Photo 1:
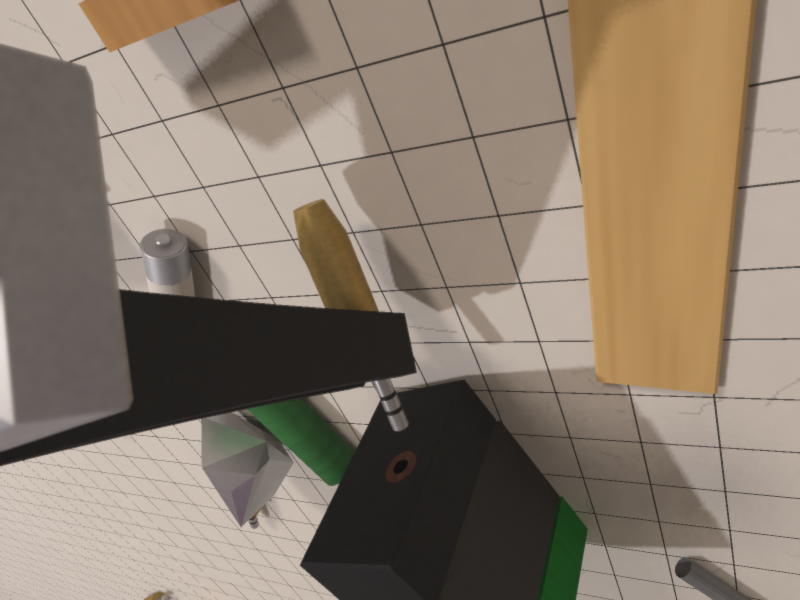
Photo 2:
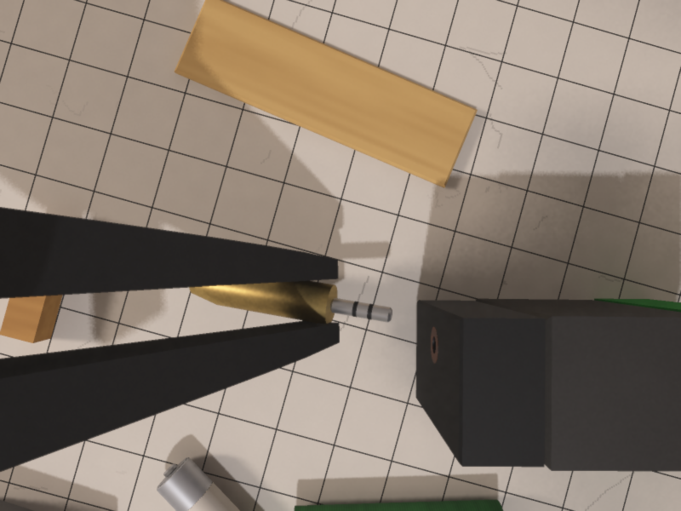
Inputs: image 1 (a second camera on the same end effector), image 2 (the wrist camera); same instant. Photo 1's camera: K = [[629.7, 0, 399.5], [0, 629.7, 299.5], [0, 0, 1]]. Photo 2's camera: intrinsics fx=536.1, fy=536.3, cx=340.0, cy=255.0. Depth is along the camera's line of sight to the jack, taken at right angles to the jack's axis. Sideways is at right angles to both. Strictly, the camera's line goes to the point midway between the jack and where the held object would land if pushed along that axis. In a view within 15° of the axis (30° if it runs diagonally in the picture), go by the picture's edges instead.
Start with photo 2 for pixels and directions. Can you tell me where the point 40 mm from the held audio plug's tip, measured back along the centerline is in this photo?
[229, 287]
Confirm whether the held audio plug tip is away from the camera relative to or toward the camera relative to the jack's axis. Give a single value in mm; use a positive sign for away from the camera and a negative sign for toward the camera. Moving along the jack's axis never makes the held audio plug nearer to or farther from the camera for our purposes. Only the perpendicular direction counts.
1
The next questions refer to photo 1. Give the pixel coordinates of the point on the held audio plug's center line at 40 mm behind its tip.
[327, 250]
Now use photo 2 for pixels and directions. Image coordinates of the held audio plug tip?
[391, 315]
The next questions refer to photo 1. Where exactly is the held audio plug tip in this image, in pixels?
[401, 427]
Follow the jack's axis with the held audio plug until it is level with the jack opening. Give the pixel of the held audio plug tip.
[426, 455]
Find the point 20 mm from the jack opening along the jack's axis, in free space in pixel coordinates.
[344, 406]
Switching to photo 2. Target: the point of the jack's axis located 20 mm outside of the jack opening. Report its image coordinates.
[343, 344]
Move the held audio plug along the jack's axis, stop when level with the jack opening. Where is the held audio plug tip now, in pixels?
[432, 315]
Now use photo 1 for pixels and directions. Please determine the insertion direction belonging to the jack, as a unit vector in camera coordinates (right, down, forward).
[0.57, 0.72, 0.41]
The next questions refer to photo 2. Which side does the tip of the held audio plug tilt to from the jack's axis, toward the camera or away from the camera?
toward
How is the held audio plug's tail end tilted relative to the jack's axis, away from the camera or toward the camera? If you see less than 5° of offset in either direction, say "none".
away
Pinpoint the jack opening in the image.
[434, 344]
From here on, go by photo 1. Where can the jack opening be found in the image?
[400, 466]
